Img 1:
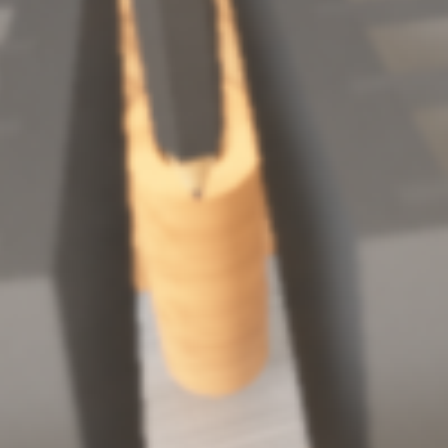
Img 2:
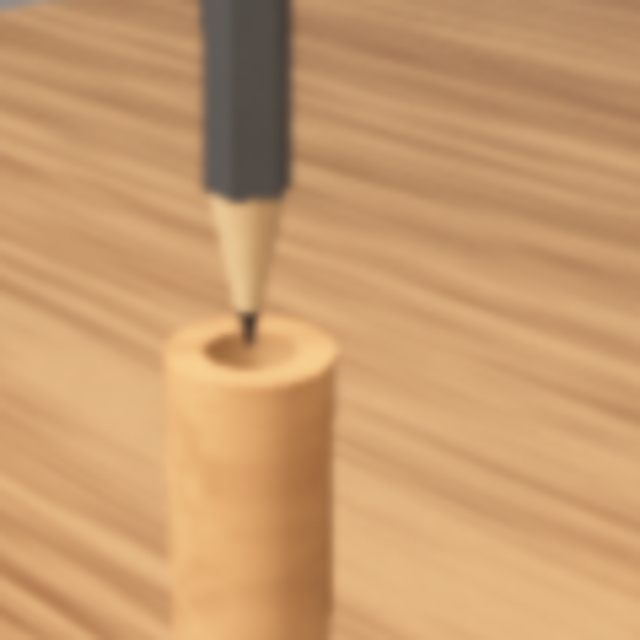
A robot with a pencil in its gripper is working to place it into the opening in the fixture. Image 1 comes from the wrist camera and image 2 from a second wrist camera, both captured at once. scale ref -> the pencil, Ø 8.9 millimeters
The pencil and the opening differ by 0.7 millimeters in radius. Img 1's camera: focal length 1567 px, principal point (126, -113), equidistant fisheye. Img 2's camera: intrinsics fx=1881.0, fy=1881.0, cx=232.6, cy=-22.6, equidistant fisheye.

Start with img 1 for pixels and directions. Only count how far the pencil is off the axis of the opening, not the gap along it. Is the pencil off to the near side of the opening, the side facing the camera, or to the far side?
near
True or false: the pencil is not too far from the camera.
True
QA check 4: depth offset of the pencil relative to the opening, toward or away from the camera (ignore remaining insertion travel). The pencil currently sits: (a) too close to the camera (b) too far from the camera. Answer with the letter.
a
